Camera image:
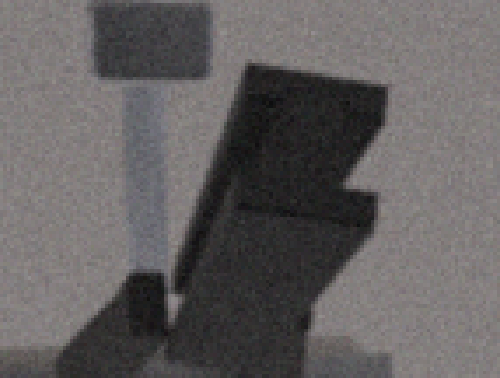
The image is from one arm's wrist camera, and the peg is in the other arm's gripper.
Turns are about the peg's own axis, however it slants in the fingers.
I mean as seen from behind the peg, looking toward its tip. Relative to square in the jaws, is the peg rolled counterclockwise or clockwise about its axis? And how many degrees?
9.8 deg counterclockwise
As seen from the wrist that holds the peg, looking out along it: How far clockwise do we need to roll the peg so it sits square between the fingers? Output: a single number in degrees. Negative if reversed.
9.8
